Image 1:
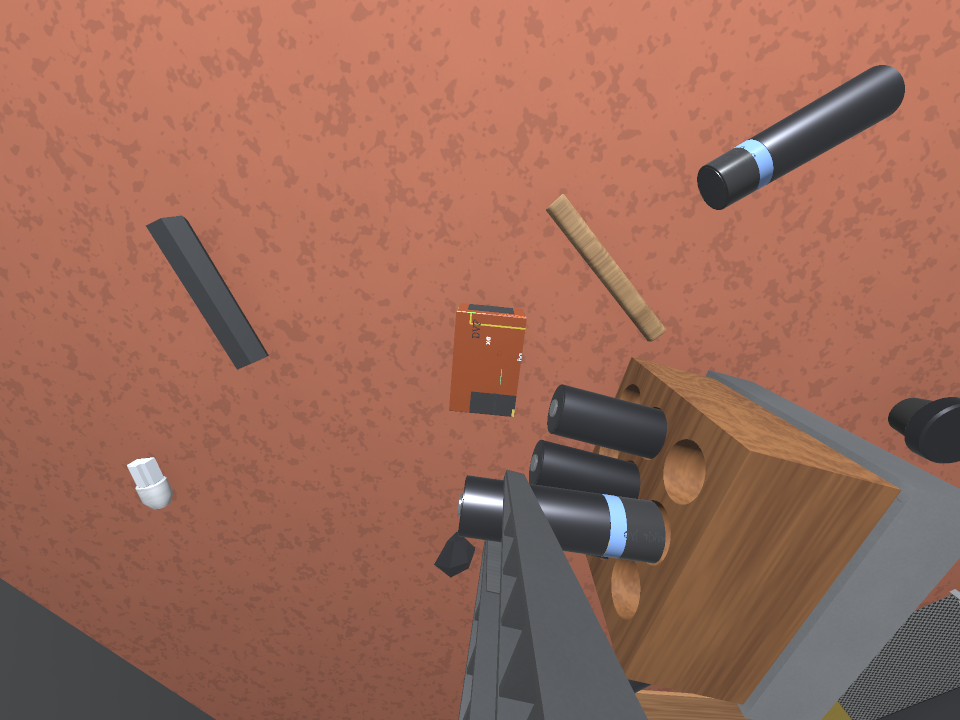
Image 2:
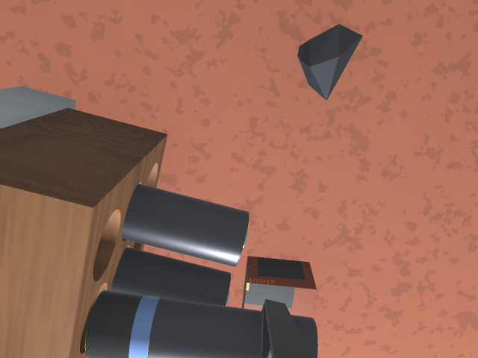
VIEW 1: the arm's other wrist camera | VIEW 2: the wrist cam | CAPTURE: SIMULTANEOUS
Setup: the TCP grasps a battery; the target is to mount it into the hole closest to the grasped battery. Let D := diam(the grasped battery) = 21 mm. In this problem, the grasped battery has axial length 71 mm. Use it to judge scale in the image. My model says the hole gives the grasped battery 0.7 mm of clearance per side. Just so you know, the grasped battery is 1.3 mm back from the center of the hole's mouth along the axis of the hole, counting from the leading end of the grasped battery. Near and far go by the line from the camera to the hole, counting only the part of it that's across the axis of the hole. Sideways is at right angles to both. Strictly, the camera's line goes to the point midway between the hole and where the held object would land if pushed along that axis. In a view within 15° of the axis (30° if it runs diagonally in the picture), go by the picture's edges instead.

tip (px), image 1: (651, 531)
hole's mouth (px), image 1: (652, 531)
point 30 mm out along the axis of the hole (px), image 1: (574, 512)
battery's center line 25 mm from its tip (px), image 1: (583, 521)
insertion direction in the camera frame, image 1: [0.97, 0.25, 0.05]
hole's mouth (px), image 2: (94, 317)
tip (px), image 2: (96, 323)
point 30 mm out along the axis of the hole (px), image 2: (184, 338)
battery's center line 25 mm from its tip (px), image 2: (173, 333)
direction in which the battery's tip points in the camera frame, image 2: [-0.99, -0.14, -0.02]
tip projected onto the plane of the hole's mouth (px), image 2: (92, 322)
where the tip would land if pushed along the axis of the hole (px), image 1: (654, 531)

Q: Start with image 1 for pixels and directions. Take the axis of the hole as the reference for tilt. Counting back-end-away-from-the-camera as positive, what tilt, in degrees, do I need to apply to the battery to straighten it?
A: -4 degrees

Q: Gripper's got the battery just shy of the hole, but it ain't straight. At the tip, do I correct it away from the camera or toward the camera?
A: Away

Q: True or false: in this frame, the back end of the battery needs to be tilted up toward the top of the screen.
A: True

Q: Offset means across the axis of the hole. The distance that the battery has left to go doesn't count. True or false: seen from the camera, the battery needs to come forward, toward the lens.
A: False

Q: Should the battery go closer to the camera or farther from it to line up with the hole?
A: Farther
